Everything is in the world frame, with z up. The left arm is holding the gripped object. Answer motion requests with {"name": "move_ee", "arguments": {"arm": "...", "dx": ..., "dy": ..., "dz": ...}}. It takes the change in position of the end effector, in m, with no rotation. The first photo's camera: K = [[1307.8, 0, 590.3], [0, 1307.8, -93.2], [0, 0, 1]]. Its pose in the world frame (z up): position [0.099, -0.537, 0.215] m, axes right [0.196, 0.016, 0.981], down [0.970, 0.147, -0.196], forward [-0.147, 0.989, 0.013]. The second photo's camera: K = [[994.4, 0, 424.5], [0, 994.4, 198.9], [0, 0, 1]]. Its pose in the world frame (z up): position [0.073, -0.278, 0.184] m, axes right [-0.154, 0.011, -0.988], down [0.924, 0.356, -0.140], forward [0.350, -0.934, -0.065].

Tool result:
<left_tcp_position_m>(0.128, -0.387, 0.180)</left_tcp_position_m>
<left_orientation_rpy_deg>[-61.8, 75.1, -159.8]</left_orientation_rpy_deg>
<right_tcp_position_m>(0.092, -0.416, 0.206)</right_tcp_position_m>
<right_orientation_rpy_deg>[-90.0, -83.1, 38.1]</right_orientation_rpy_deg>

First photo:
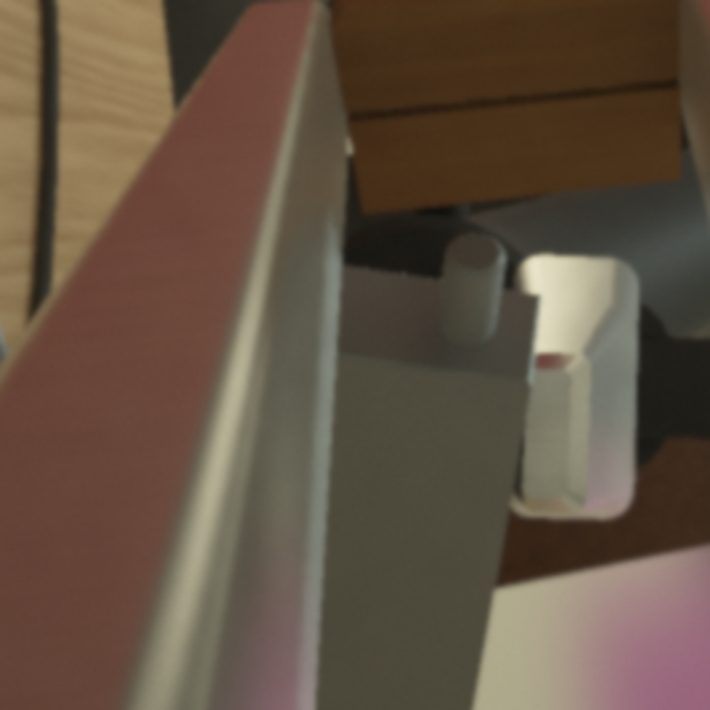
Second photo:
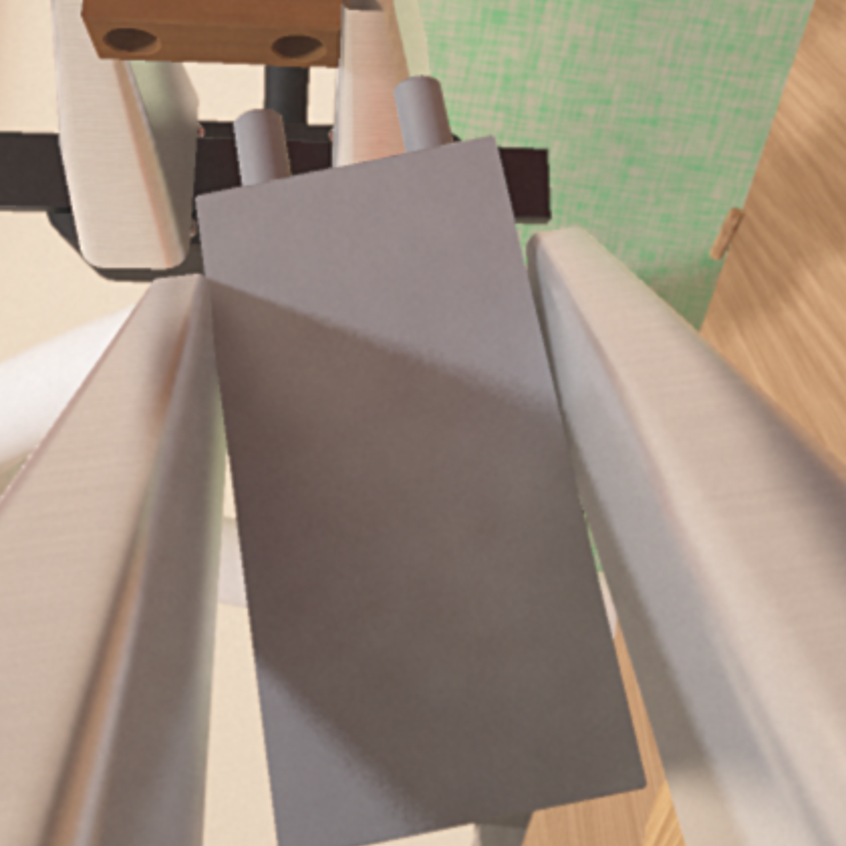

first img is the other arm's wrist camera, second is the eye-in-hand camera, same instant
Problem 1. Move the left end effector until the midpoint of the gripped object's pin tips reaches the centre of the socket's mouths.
{"name": "move_ee", "arguments": {"arm": "left", "dx": -0.004, "dy": -0.001, "dz": 0.016}}
